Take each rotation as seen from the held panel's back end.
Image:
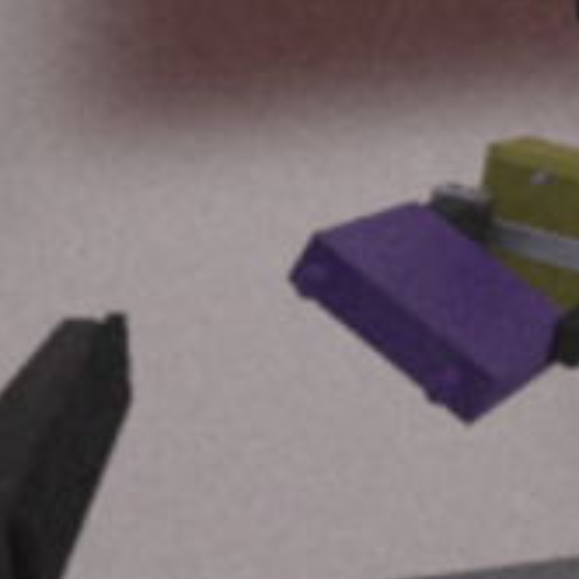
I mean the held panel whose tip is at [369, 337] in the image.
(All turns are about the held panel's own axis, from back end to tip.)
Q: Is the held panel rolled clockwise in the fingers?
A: no

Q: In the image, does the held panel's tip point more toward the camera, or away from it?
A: toward
